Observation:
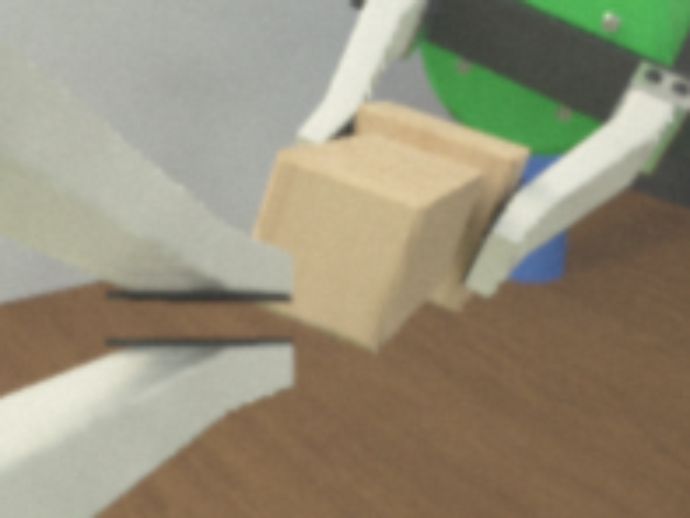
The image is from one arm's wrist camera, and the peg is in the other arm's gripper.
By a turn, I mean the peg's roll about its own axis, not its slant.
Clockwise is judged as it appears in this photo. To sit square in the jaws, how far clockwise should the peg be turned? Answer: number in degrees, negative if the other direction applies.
7
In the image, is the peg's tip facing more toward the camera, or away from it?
Toward
